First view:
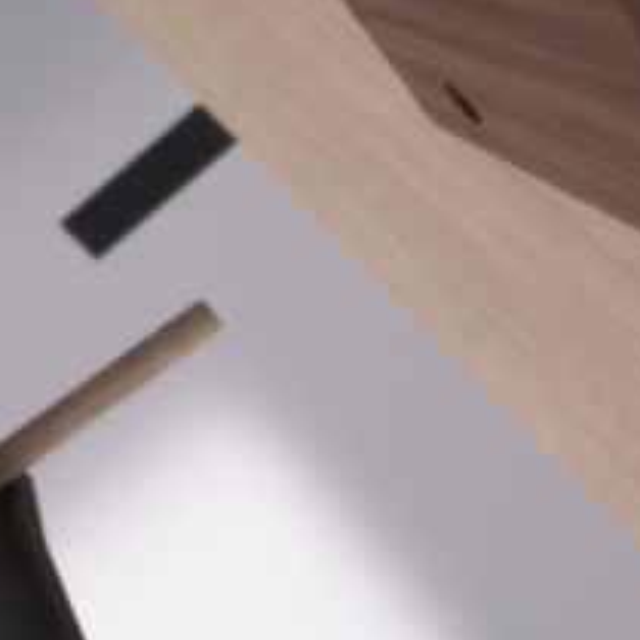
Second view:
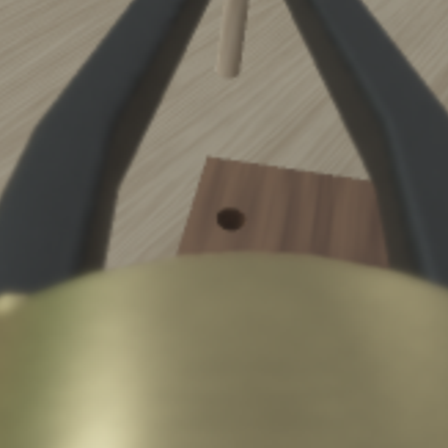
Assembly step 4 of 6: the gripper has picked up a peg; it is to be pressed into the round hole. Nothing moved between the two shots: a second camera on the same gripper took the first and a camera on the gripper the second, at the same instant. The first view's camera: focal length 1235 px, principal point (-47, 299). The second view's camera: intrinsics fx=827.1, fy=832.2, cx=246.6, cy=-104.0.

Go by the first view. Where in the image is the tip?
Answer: (213, 313)
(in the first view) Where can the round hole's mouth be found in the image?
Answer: (461, 103)
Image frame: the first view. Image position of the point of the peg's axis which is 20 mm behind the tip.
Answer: (97, 396)
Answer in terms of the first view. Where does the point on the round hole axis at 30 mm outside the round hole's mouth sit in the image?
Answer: (281, 250)
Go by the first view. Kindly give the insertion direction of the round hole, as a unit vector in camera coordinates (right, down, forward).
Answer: [0.75, -0.64, -0.17]
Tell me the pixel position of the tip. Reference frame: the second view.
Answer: (227, 72)
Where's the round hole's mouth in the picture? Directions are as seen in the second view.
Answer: (231, 218)
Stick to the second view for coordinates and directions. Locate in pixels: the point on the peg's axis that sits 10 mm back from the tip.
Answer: (232, 36)
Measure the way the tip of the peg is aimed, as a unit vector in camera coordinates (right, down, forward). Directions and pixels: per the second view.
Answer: [-0.11, 0.88, 0.47]
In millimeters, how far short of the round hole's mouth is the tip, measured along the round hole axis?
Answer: 42.6 mm
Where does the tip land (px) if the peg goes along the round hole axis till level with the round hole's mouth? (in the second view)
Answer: (225, 211)
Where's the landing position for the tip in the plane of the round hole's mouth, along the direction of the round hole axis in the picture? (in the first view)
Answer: (462, 110)
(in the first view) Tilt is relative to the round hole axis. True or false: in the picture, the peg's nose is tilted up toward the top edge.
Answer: False
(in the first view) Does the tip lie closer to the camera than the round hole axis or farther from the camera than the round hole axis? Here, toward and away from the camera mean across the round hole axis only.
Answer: Farther
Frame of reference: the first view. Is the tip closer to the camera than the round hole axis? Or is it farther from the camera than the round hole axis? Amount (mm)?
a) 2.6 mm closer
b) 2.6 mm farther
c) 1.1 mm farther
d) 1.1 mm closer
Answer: b
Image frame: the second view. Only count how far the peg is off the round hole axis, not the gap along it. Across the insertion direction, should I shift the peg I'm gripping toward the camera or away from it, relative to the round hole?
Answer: I should shift it toward the camera.
